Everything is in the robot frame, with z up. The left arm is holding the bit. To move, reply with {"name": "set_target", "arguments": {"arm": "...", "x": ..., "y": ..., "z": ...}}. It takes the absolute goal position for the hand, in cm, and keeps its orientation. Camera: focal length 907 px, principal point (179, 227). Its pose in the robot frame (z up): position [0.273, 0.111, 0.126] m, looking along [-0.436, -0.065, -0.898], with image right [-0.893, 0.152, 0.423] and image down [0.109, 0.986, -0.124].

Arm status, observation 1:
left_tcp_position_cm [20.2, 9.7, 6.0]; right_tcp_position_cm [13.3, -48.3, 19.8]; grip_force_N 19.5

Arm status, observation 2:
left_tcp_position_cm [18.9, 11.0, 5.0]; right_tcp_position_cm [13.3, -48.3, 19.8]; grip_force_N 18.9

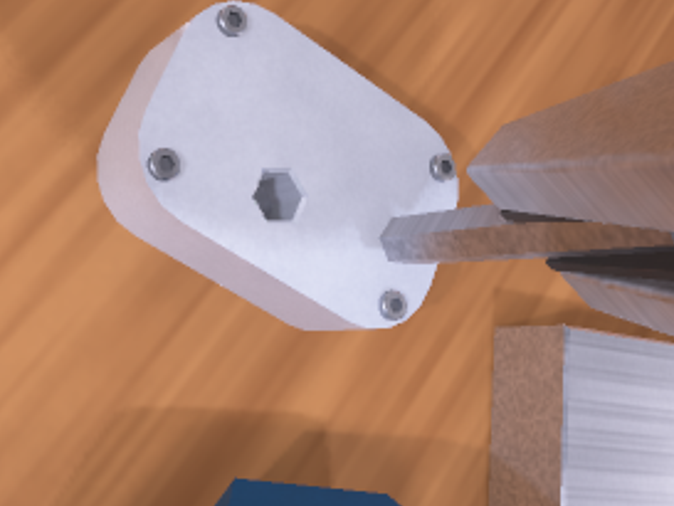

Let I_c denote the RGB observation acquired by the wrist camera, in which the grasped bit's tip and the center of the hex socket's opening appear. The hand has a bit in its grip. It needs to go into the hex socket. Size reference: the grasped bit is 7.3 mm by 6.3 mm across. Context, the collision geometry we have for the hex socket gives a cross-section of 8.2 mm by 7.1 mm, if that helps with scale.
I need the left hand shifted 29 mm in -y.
{"name": "set_target", "arguments": {"arm": "left", "x": 18.9, "y": 8.1, "z": 5.0}}

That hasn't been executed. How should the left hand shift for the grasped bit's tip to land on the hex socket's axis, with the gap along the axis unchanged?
{"name": "set_target", "arguments": {"arm": "left", "x": 20.4, "y": 10.1, "z": 5.0}}
